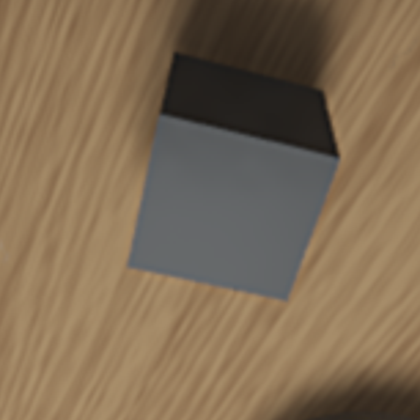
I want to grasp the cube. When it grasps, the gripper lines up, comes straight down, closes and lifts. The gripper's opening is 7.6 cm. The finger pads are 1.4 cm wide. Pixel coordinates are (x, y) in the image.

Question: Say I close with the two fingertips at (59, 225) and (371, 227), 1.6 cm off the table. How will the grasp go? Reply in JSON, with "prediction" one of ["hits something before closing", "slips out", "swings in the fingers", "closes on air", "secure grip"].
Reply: {"prediction": "secure grip"}
